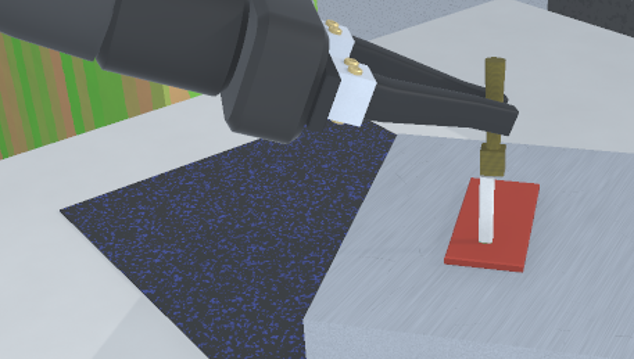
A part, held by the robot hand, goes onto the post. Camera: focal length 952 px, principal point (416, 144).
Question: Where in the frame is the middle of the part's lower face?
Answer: (492, 172)

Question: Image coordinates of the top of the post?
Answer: (487, 175)

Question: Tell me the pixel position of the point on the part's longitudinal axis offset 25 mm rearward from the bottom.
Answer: (493, 122)

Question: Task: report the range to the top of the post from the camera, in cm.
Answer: 43.0 cm

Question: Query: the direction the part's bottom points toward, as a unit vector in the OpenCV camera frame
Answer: [0.02, 0.89, 0.46]

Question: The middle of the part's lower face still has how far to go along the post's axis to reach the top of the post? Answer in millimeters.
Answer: 0.7 mm

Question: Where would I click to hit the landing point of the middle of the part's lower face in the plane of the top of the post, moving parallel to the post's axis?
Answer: (492, 173)

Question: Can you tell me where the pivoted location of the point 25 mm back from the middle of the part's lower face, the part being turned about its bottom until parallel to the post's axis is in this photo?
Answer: (493, 122)

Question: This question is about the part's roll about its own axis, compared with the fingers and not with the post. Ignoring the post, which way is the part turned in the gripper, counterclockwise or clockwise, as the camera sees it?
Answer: It's turned clockwise in the gripper.

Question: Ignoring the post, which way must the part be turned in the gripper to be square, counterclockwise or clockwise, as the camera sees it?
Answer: It must be turned counterclockwise in the gripper.

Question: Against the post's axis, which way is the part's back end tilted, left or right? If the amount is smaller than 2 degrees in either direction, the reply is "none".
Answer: none
